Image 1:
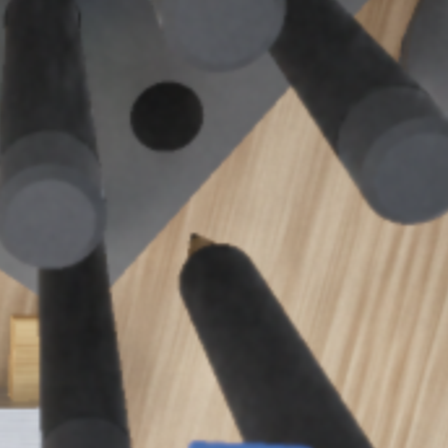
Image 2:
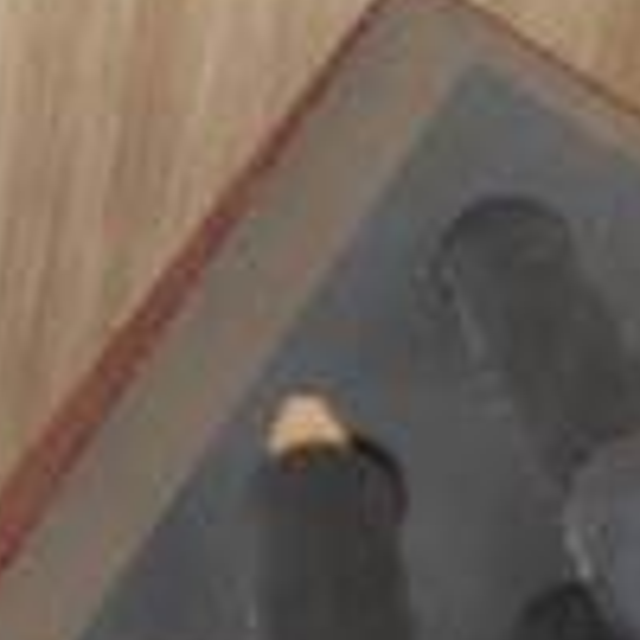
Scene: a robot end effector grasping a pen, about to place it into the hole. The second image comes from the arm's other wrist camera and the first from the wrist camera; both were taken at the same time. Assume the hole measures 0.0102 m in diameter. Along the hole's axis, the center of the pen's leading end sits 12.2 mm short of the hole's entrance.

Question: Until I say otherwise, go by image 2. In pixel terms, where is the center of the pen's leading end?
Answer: [300, 388]
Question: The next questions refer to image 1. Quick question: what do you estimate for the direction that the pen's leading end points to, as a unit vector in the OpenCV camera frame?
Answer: [-0.04, -0.37, 0.93]
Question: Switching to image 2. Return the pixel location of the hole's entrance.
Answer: [341, 498]
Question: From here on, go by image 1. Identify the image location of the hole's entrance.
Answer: [166, 117]
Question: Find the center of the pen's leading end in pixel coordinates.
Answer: [193, 236]
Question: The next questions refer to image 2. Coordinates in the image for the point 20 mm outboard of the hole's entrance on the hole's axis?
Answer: [366, 592]
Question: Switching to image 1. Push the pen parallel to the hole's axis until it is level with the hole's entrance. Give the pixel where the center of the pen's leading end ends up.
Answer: [183, 201]
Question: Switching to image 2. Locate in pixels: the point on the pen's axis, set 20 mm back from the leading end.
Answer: [318, 518]
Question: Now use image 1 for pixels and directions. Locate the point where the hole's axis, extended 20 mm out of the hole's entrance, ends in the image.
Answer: [183, 170]
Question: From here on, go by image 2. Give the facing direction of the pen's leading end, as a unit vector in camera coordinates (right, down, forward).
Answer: [0.01, -0.39, 0.92]
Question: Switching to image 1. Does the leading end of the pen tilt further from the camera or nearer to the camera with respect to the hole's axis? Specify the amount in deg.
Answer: 7° further
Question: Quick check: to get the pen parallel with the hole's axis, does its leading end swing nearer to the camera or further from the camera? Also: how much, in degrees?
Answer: 7° nearer
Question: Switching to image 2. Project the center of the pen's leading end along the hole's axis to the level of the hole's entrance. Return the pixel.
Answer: [289, 341]
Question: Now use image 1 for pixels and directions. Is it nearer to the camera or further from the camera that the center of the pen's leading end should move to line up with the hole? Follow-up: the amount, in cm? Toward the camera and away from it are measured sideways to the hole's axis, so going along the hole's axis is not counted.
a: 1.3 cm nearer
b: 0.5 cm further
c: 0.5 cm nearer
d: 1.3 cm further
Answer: a
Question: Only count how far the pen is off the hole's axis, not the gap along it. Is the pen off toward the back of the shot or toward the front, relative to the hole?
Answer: Toward the back
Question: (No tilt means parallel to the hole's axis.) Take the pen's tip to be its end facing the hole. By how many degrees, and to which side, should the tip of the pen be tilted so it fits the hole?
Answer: 4° to the right
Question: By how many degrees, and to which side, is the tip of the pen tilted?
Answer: 4° to the left
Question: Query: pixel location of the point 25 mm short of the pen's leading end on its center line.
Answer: [227, 300]
